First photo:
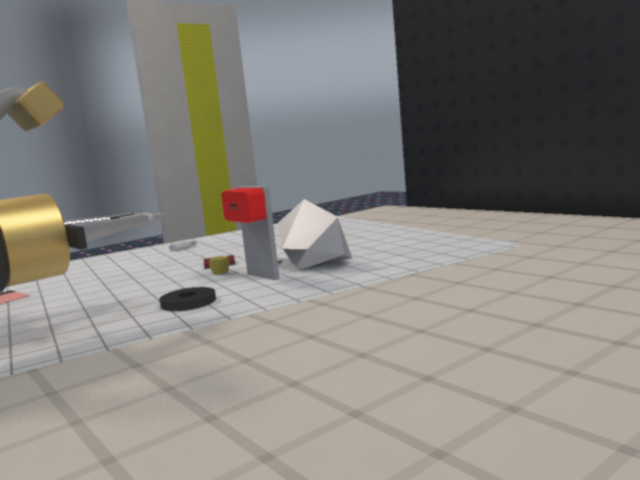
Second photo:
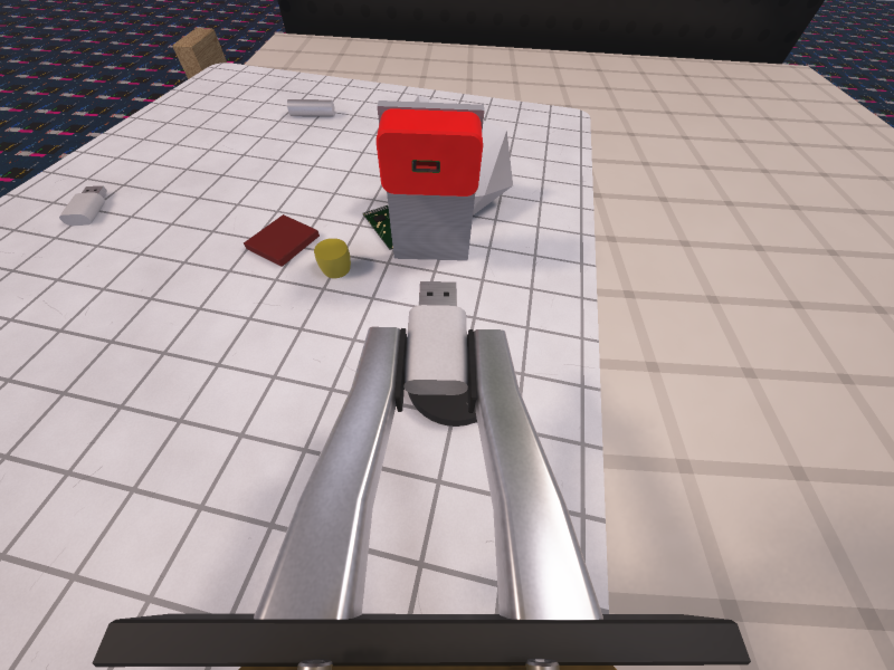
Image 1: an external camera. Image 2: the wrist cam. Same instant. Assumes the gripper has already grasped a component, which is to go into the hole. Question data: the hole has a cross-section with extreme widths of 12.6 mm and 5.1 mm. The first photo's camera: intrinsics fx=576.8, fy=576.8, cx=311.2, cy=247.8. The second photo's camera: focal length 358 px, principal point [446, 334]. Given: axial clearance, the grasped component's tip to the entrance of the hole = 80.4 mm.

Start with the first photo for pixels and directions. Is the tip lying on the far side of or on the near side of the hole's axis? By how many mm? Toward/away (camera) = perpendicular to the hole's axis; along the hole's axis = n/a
7.5 mm to the near side
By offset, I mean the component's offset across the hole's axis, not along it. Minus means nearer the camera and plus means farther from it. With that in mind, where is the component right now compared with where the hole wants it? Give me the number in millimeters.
-7.5 mm
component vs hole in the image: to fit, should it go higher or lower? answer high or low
low
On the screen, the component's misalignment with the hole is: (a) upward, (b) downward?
(a) upward
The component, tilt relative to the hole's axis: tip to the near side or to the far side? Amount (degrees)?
0°
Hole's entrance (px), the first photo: [233, 206]
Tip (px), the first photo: [161, 215]
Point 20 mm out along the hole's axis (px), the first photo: [216, 209]
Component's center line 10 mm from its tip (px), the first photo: [151, 217]
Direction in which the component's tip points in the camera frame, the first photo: [0.76, -0.20, 0.62]
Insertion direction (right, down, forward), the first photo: [0.76, -0.20, 0.62]
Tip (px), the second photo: [438, 285]
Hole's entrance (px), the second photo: [426, 166]
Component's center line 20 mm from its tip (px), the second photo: [437, 335]
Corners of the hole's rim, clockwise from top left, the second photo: [412, 160], [439, 161], [439, 172], [412, 171]
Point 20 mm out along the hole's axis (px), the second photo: [424, 191]
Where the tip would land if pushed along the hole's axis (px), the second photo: [441, 156]
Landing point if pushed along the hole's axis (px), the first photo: [236, 201]
